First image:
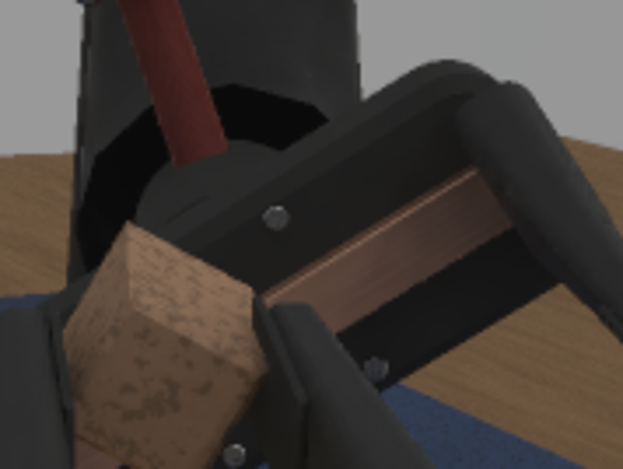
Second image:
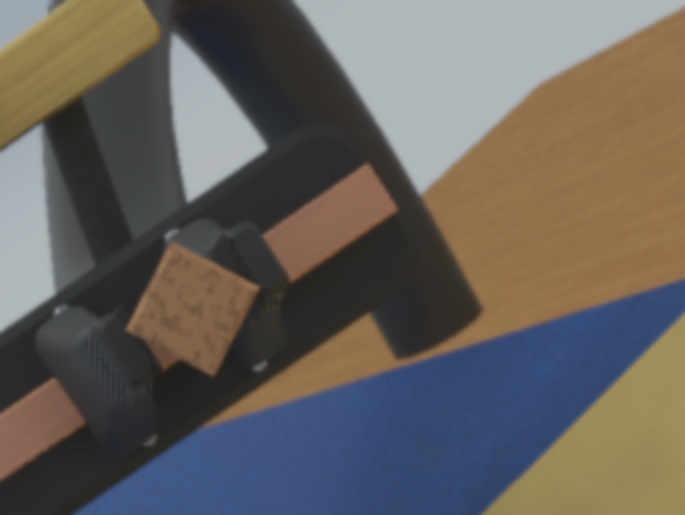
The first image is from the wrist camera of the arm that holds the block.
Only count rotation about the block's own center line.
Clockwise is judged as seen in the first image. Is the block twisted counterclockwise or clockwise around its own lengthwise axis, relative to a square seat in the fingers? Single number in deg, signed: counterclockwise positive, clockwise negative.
-28.8

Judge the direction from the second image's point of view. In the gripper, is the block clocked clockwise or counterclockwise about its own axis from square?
counterclockwise

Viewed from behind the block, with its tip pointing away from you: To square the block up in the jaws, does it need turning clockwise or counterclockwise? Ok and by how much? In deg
counterclockwise, 28.8°

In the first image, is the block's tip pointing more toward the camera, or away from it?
away
